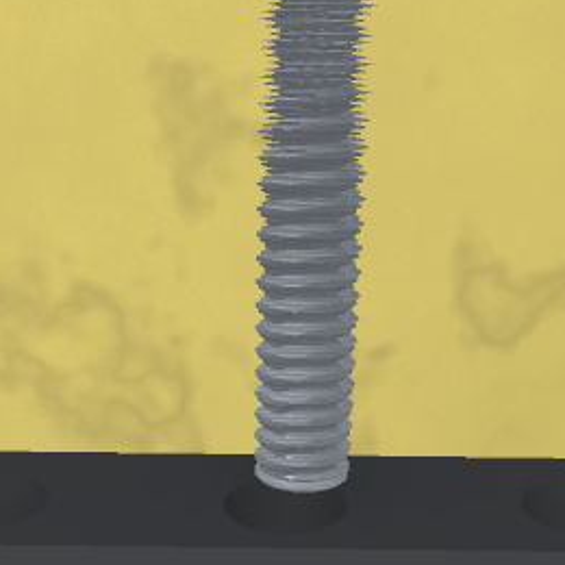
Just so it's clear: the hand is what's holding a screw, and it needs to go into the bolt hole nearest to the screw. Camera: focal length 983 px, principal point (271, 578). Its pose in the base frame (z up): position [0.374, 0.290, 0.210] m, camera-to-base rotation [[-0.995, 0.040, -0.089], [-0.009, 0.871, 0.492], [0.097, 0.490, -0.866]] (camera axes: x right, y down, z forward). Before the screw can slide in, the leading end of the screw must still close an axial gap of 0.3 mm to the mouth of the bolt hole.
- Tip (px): (301, 474)
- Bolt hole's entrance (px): (285, 504)
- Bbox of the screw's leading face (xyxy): [255, 457, 347, 493]
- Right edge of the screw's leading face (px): (347, 476)
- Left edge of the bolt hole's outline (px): (223, 502)
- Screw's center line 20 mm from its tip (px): (313, 118)
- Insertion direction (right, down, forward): [-0.01, 0.86, 0.51]
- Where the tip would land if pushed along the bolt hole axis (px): (301, 478)

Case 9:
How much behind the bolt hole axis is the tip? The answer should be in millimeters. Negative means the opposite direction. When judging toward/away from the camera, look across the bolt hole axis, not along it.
+4

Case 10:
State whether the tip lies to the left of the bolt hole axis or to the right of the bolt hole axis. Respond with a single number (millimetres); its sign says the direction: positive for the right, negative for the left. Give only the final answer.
+1

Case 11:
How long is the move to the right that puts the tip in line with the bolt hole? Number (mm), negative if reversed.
-1

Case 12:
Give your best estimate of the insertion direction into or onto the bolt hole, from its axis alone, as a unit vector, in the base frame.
[0.00, 1.00, -0.02]

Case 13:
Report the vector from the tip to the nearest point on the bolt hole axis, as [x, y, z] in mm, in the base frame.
[1.4, 0.1, 3.4]

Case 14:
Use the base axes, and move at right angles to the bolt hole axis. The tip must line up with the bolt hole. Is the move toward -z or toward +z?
+z

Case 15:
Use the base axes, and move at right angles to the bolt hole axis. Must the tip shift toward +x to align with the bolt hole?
Yes

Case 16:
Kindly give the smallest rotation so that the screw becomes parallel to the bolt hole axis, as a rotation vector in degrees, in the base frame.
[-2, 0, 1]

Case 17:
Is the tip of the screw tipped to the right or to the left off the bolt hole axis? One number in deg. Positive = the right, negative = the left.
0

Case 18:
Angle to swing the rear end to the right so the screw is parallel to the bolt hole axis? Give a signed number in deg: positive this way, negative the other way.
0

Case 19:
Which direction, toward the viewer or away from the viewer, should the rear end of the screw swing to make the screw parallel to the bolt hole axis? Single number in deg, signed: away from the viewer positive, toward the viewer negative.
-2

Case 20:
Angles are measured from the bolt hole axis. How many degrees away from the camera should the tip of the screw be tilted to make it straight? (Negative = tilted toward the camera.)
2°
